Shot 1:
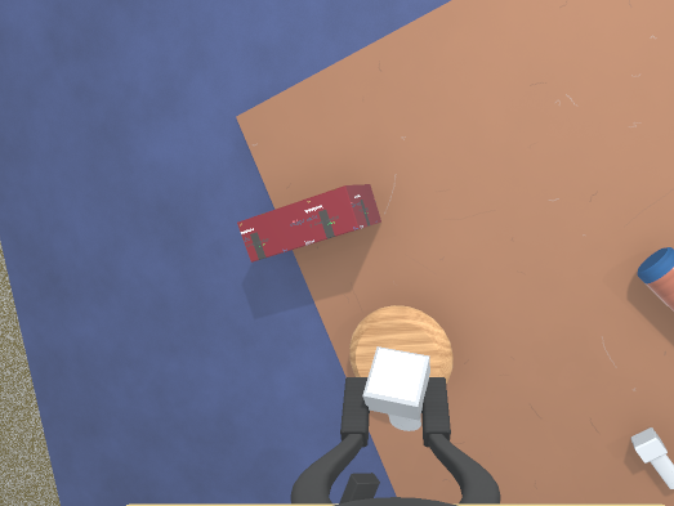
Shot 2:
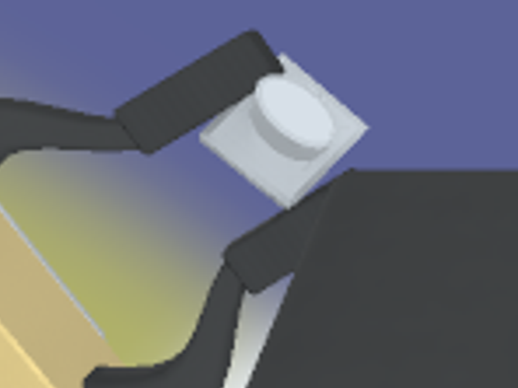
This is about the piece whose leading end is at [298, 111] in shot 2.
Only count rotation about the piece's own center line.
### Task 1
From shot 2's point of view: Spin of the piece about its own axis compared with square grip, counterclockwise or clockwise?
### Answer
counterclockwise
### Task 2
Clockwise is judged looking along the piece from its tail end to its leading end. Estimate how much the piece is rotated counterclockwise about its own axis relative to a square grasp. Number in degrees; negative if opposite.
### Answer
-14
